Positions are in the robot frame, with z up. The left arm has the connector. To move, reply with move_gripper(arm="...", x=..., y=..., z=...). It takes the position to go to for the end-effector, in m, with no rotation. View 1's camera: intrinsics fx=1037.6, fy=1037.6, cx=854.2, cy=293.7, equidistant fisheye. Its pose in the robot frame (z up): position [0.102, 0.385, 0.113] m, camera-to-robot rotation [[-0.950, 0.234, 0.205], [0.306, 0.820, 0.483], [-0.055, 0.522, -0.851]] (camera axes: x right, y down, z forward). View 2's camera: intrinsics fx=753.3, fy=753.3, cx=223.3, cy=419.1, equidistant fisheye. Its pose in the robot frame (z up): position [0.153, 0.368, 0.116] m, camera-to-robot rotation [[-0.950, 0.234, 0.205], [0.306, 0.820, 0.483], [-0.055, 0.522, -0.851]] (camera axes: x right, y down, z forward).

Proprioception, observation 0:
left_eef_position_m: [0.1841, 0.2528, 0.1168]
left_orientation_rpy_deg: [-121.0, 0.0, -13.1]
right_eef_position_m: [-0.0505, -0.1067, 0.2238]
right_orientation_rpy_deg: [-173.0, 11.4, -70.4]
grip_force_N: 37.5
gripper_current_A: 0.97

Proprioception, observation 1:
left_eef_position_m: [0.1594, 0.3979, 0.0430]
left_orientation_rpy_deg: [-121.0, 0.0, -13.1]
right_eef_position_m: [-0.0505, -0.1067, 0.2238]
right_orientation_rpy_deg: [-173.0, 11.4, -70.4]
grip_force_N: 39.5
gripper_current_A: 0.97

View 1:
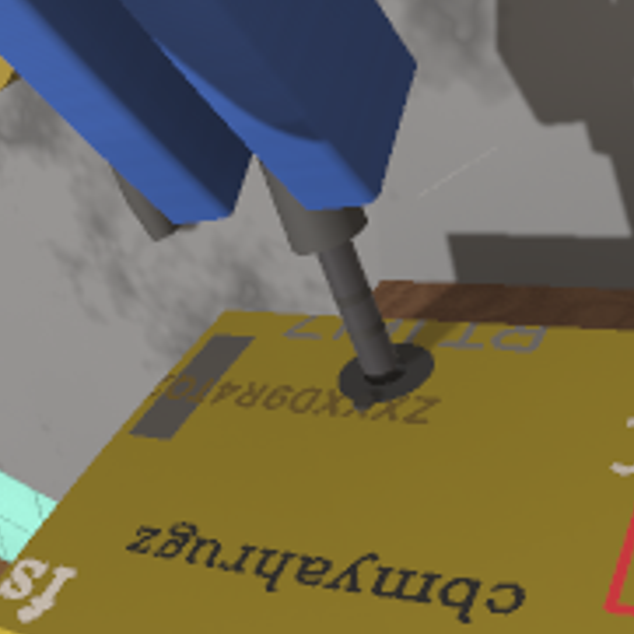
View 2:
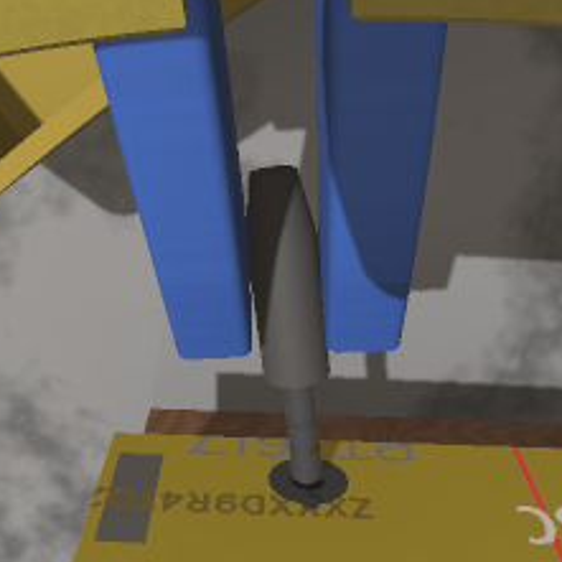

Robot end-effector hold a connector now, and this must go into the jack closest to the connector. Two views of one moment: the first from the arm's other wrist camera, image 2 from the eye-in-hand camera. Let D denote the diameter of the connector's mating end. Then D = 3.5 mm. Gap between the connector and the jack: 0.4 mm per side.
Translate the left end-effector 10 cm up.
move_gripper(arm="left", x=0.1594, y=0.3979, z=0.1430)

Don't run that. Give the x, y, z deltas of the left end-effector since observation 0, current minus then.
[-0.0247, 0.1451, -0.0738]

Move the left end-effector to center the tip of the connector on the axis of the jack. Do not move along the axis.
move_gripper(arm="left", x=0.1593, y=0.3979, z=0.0429)
